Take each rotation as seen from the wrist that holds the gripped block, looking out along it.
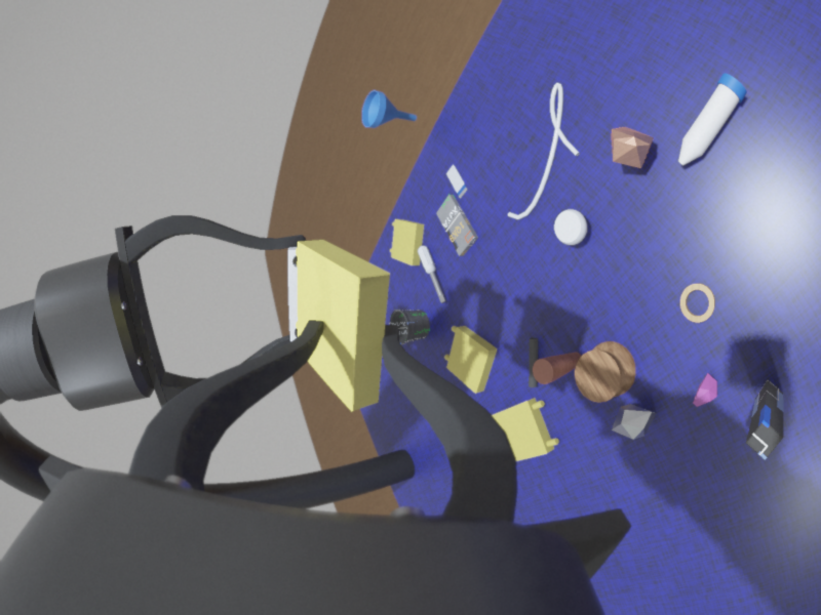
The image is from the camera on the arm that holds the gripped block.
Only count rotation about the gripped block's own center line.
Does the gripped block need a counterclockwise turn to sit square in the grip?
Yes
